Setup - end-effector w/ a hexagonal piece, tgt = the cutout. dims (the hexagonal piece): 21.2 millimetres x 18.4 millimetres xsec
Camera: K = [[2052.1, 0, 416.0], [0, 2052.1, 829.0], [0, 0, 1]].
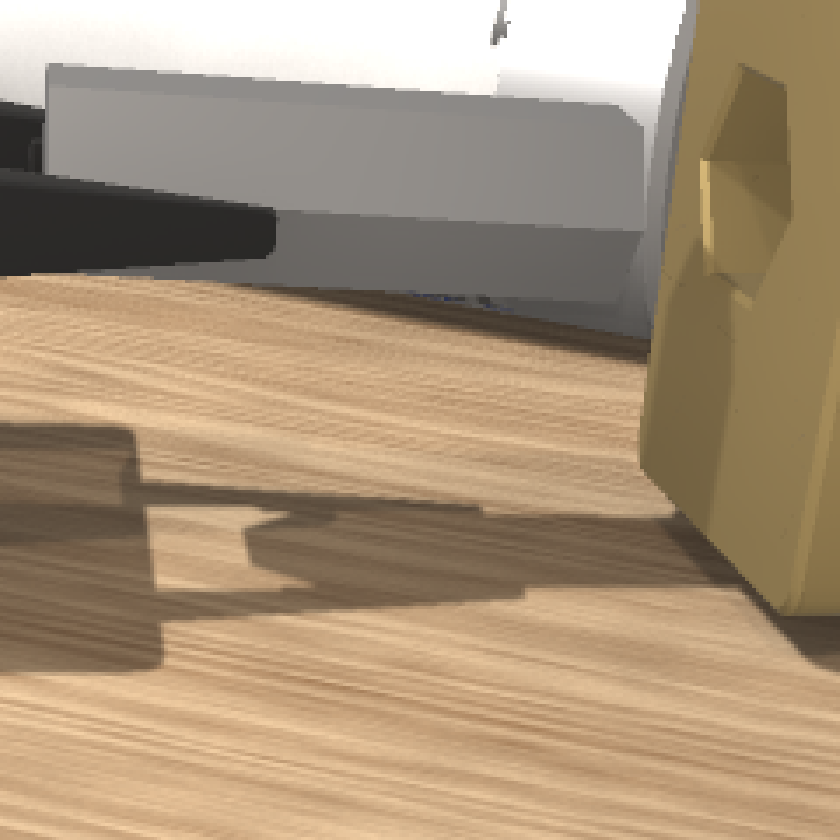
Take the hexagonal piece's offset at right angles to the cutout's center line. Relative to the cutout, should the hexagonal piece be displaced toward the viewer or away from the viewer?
Toward the viewer

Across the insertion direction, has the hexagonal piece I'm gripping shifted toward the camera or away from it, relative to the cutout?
It has shifted away from the camera.

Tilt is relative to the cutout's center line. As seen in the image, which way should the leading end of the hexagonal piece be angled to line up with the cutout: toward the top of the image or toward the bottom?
top

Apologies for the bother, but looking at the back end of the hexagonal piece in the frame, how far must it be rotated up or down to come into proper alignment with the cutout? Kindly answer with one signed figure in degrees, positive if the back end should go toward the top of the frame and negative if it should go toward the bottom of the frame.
-2°

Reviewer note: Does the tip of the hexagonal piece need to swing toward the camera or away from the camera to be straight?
The tip needs to swing 3° away from the camera.

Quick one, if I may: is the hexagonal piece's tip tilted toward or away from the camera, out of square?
Toward

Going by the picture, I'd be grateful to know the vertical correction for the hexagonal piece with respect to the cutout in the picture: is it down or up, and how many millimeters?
Up, 2 mm

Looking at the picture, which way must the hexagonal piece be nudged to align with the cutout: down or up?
Up

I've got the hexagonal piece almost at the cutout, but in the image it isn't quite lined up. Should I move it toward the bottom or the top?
top
